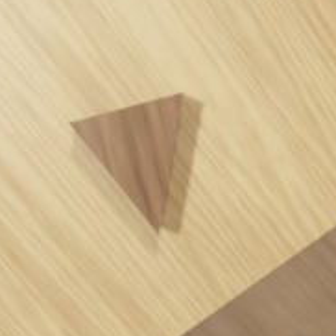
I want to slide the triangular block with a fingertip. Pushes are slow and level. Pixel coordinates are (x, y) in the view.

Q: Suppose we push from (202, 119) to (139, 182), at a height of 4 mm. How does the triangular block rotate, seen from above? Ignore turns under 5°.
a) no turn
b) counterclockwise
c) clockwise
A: c
